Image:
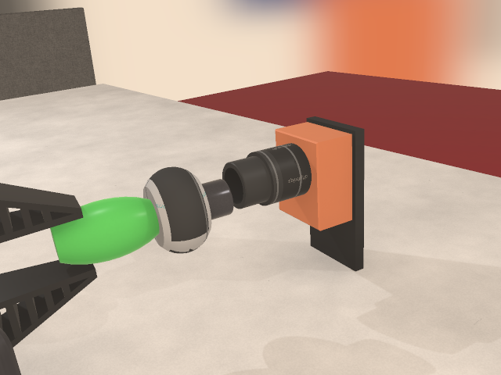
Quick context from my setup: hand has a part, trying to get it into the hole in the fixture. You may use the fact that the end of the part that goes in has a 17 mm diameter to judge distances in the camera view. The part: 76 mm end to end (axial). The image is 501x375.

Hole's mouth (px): (233, 185)
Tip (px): (226, 196)
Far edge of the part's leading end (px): (220, 197)
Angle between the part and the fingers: 0°
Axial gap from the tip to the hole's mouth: 9 mm
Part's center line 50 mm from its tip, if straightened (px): (120, 225)
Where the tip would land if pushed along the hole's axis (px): (242, 191)
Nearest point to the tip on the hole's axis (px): (217, 190)
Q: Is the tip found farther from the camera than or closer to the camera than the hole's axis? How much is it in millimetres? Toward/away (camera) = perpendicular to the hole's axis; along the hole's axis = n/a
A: Closer, 8 mm
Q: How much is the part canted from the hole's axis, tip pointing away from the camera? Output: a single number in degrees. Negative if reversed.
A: -6
